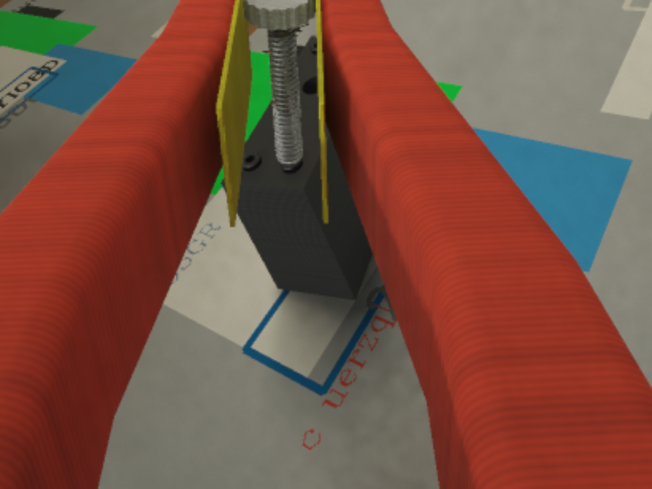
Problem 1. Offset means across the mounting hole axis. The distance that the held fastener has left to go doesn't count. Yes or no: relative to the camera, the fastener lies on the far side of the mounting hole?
No
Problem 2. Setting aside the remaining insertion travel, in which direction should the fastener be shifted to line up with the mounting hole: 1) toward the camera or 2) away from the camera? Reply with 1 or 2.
2
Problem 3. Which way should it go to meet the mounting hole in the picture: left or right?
Right
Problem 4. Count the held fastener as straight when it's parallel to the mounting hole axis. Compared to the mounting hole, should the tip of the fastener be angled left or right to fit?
Right.
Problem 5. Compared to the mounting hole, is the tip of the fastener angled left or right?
Left.
